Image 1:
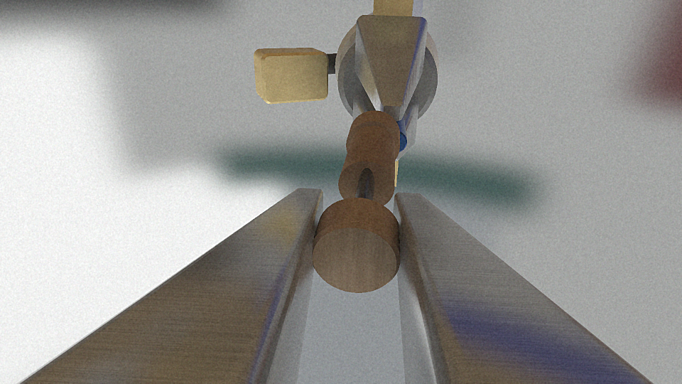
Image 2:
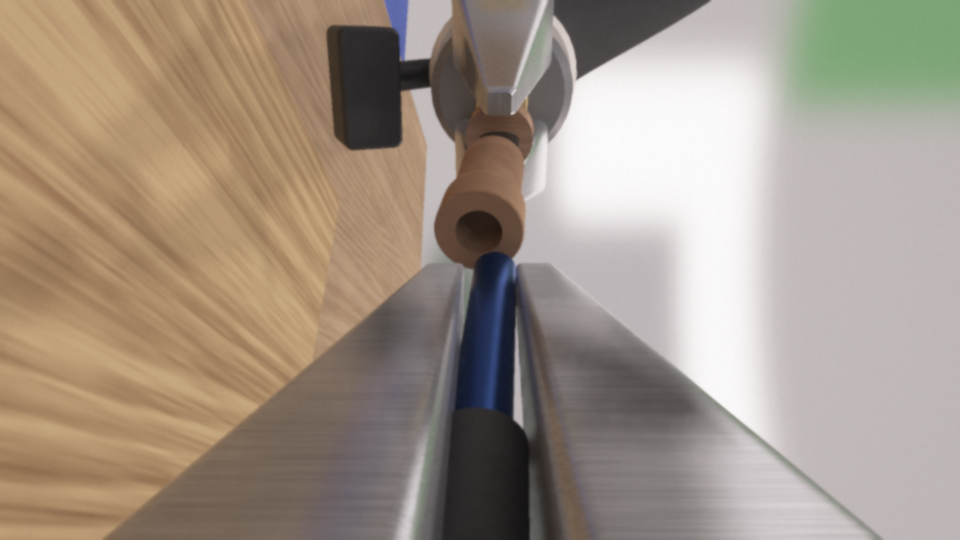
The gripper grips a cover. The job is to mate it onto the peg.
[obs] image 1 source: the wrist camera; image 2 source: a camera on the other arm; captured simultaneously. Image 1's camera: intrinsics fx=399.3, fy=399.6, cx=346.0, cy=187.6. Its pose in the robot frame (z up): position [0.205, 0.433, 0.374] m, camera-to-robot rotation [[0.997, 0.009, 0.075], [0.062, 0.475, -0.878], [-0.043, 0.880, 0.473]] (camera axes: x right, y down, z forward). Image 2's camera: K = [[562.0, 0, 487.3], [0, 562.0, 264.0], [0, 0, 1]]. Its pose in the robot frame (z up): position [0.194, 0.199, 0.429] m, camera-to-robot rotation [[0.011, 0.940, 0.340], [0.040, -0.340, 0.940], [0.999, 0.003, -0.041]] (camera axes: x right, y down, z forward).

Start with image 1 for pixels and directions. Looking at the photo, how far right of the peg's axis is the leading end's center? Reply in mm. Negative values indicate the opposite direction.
-7.1
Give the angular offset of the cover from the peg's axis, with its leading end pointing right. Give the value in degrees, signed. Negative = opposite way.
2
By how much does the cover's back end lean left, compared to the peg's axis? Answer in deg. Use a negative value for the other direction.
2
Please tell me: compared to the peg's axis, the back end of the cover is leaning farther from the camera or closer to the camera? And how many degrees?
Farther, 2°
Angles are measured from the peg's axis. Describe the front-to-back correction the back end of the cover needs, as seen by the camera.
Leaning toward the camera
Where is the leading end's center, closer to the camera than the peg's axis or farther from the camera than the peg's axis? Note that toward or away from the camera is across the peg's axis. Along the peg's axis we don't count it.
Closer
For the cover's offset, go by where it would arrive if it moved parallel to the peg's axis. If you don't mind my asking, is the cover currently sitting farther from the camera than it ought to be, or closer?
closer
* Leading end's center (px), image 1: (374, 134)
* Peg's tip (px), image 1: (395, 142)
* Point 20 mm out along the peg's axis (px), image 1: (396, 167)
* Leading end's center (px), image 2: (478, 232)
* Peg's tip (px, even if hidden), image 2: (495, 269)
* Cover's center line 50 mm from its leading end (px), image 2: (497, 147)
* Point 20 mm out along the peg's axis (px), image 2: (499, 227)
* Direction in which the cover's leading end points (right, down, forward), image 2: [-0.09, 0.51, -0.86]
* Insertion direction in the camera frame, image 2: [-0.06, 0.47, -0.88]
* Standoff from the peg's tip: 1.4 mm
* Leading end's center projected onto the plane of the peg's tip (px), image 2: (478, 235)
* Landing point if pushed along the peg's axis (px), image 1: (374, 132)
